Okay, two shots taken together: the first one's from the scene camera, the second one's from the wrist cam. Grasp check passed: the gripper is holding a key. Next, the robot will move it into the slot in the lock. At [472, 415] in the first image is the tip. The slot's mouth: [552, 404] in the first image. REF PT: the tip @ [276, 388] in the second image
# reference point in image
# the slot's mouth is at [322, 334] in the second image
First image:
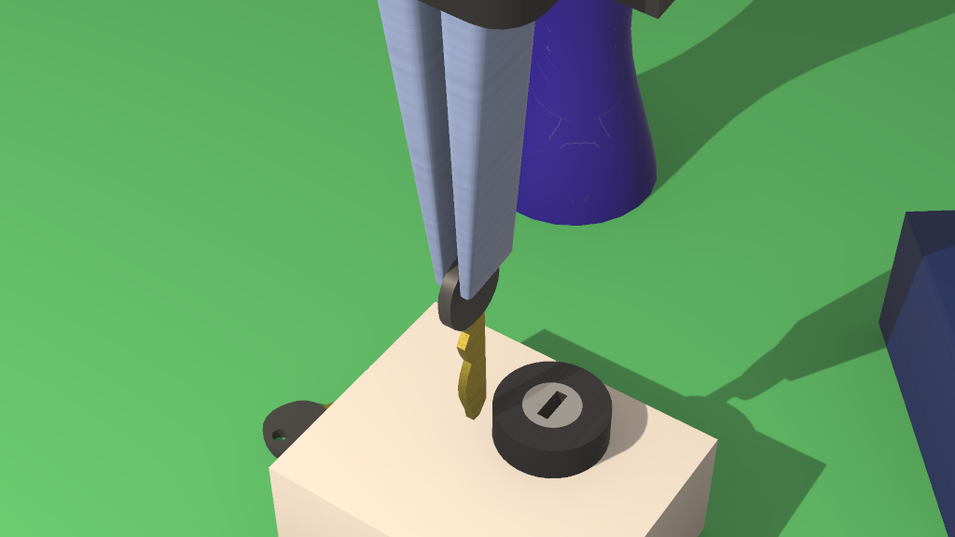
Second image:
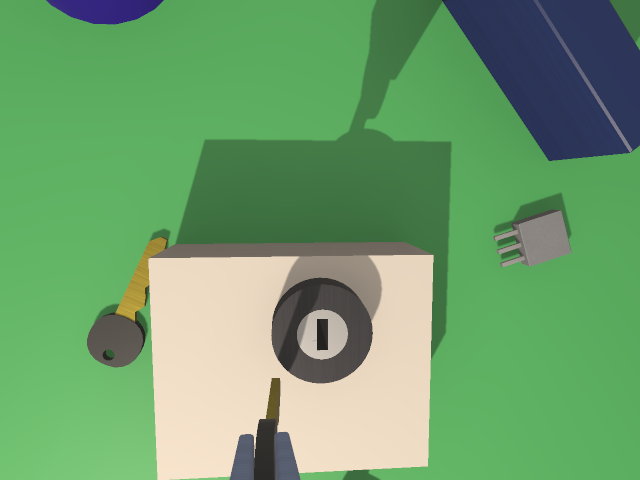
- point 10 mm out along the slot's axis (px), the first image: [553, 375]
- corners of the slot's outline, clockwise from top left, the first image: [557, 390], [567, 395], [547, 419], [536, 413]
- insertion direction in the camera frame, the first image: [0.00, 0.73, 0.69]
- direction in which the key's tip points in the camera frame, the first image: [0.02, 0.75, 0.67]
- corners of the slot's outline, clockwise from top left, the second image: [317, 319], [327, 318], [327, 349], [317, 350]
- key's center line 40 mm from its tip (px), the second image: [266, 472]
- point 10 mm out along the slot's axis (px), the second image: [325, 346]
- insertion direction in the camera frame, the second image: [-0.09, -0.11, 0.99]
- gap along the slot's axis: 1.5 mm
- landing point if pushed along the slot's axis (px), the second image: [276, 385]
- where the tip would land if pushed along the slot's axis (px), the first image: [472, 419]
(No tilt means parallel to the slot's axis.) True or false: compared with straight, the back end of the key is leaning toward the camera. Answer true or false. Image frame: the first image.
false
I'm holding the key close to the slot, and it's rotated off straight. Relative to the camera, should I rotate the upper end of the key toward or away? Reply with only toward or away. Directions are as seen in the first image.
toward
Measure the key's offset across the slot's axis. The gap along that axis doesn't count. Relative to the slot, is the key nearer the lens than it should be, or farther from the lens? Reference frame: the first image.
Nearer
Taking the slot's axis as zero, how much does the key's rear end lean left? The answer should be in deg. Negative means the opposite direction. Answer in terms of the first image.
1
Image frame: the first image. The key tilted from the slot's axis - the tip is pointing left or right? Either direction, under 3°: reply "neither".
neither
